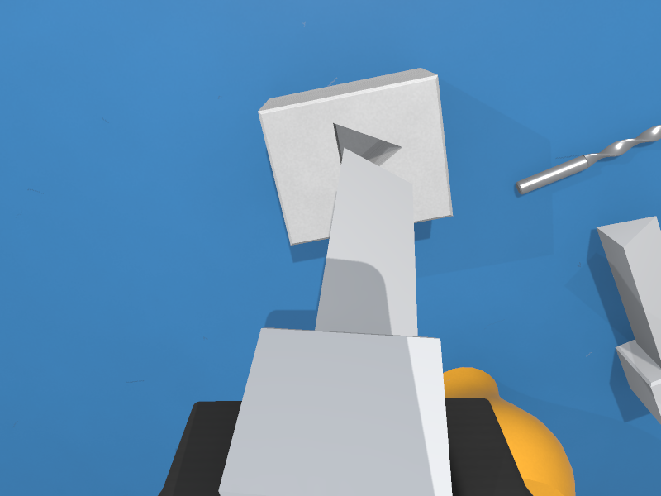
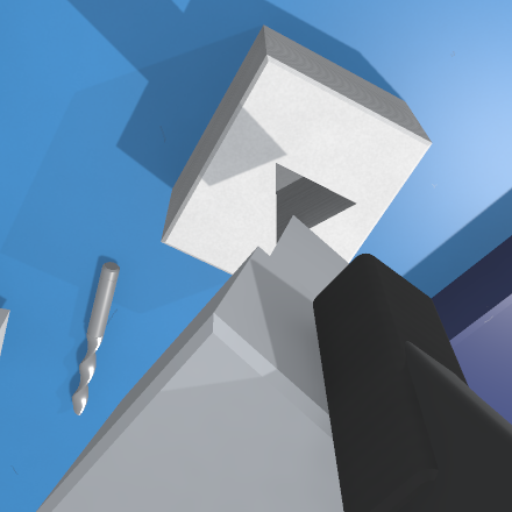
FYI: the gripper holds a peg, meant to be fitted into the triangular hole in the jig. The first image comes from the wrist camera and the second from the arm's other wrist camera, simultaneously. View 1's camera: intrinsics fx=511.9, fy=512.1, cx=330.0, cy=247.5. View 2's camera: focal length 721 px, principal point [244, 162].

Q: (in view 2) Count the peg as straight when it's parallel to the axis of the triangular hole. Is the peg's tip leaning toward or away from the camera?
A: It's leaning away from the camera.
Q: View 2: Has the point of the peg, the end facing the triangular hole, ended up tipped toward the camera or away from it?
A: Away from it
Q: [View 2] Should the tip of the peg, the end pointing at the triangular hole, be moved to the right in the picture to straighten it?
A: No
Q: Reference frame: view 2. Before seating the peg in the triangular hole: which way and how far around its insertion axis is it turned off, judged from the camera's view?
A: clockwise 10°
